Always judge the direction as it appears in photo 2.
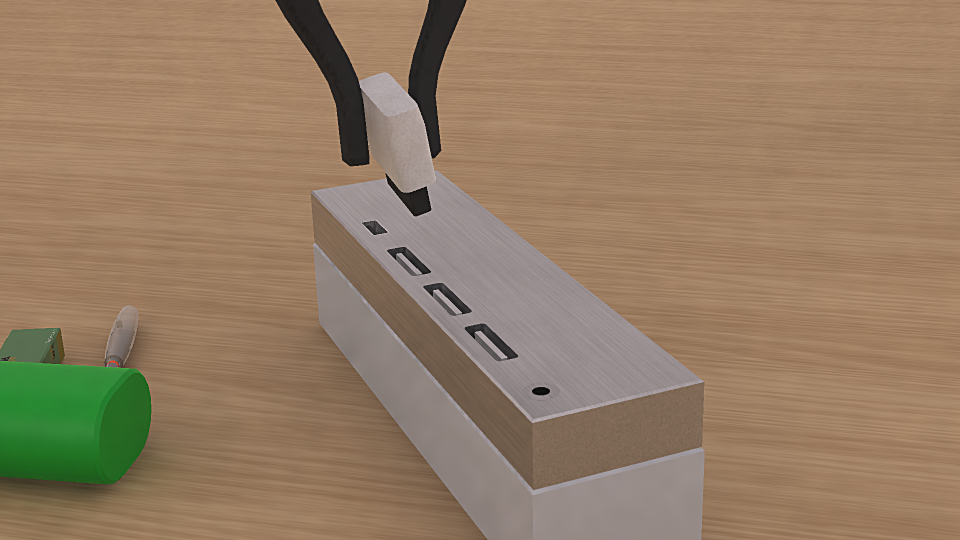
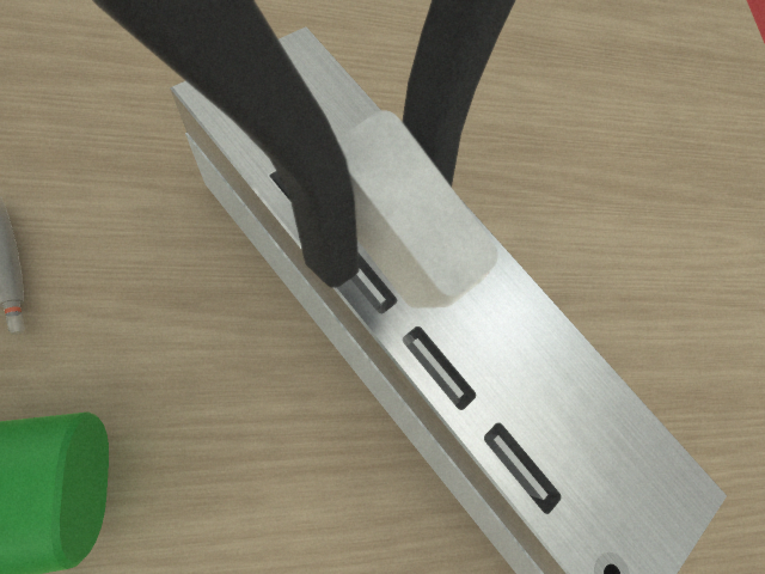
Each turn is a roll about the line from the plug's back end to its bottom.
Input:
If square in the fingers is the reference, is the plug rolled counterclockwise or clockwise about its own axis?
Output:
counterclockwise
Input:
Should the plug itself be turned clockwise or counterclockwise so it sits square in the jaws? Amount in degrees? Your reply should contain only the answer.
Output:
clockwise, 2 degrees
